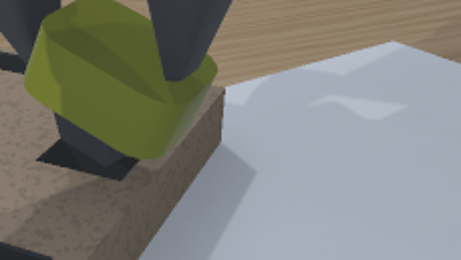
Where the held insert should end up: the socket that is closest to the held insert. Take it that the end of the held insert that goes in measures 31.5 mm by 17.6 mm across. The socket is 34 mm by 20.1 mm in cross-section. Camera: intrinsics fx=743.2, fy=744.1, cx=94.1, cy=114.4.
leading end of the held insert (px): [89, 146]
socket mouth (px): [89, 157]
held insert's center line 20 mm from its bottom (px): [107, 105]
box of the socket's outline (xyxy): [38, 138, 140, 179]
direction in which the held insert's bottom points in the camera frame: [-0.32, 0.78, 0.54]
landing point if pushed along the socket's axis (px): [89, 157]
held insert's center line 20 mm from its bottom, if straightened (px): [90, 98]

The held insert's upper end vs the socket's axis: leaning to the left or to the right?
right

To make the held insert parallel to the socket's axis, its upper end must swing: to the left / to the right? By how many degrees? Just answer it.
19 deg left

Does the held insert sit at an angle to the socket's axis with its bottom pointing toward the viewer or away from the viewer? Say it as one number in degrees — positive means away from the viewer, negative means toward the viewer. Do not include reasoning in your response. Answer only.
10

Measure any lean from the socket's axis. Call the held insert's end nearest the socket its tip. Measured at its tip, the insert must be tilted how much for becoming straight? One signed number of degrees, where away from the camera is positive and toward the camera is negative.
-10°

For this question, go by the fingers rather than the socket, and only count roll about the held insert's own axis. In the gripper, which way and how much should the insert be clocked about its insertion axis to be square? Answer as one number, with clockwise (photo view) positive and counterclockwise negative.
8°

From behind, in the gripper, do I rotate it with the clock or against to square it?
with

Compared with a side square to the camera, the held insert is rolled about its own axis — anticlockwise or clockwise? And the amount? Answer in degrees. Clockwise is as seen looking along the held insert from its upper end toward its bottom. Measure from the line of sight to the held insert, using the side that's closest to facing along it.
15 deg clockwise
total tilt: 21 deg
